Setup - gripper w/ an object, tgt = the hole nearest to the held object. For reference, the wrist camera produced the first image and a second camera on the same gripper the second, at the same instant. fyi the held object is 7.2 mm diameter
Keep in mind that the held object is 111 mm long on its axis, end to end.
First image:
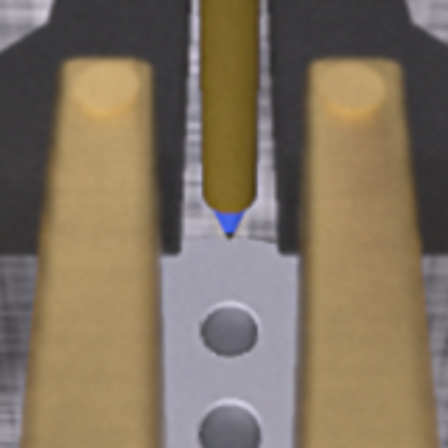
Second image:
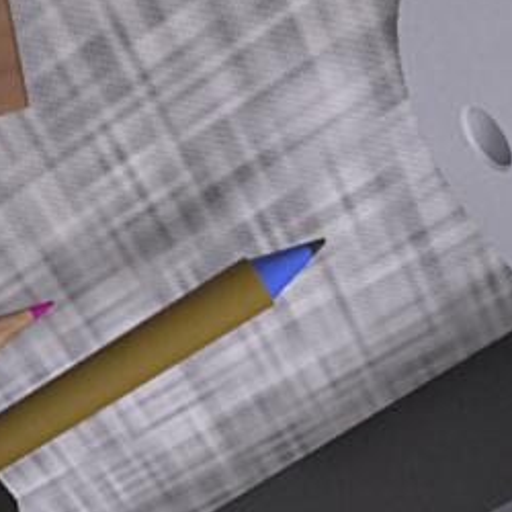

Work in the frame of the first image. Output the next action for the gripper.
It's lined up and straight, so push it straight in.
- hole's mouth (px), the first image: (229, 328)
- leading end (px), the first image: (229, 237)
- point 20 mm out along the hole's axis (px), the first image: (229, 234)
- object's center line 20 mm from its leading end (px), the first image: (229, 128)
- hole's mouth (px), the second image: (485, 138)
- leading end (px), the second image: (324, 239)
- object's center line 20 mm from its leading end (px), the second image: (178, 330)
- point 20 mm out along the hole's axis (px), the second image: (320, 241)
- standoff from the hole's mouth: 19.6 mm
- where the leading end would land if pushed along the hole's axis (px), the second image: (486, 139)
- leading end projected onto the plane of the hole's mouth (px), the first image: (229, 330)
